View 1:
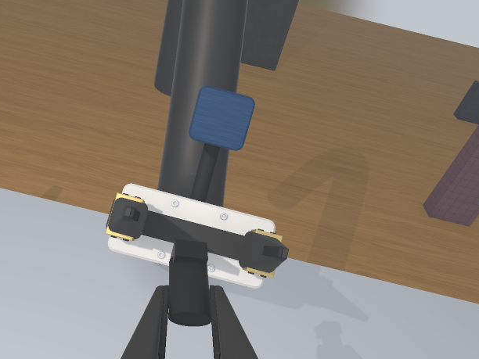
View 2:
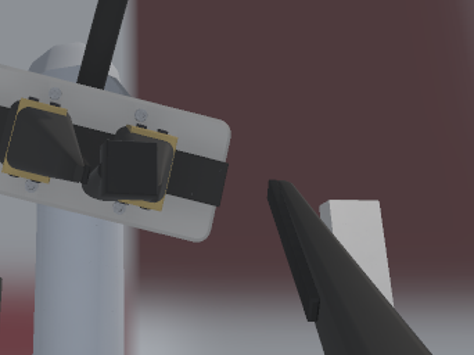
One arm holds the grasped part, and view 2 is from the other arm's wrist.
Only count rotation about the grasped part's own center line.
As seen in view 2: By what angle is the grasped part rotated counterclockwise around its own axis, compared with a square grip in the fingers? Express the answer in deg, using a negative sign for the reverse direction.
11
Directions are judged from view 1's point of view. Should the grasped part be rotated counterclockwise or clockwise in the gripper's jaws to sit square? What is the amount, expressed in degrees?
Counterclockwise, 11°
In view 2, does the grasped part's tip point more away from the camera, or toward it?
Toward
